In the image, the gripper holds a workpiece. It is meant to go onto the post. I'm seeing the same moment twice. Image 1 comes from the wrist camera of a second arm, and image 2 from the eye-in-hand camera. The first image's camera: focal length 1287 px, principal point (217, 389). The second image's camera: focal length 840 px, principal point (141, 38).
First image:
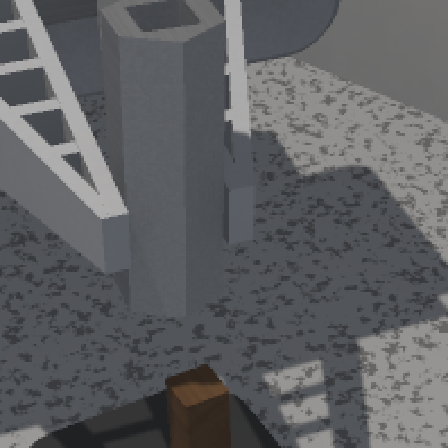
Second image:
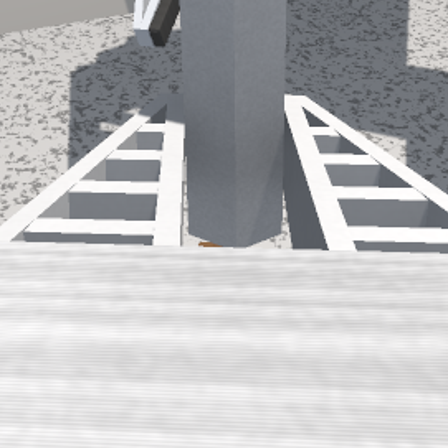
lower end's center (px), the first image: (168, 288)
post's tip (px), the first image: (196, 384)
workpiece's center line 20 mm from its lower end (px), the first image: (165, 150)
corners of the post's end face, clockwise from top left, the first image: (164, 378), (207, 363), (229, 391), (185, 407)
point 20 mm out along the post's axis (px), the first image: (188, 260)
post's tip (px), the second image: (222, 255)
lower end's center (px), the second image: (234, 219)
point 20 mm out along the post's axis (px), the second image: (227, 138)
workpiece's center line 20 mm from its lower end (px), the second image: (232, 87)
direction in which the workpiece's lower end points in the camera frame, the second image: [0.05, 0.91, 0.42]
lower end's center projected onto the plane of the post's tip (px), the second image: (230, 285)
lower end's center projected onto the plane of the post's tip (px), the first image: (173, 356)
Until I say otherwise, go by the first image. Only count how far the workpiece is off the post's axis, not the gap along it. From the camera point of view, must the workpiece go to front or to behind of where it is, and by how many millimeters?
To front, 6 mm
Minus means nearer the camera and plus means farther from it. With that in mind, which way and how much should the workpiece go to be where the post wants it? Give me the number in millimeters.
-6 mm
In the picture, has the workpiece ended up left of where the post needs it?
Yes
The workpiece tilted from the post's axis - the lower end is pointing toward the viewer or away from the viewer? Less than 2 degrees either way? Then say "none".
none
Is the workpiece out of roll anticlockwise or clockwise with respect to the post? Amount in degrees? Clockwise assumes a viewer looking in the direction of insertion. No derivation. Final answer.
7 degrees clockwise
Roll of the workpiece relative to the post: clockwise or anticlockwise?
clockwise
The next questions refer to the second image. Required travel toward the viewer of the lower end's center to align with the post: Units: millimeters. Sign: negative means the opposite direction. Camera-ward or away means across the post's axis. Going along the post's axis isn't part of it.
-6
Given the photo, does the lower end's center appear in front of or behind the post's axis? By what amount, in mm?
6 mm in front
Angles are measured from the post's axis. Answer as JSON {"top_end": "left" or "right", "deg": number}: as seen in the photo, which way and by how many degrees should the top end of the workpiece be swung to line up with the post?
{"top_end": "right", "deg": 3}
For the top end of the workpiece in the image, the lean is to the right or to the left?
left
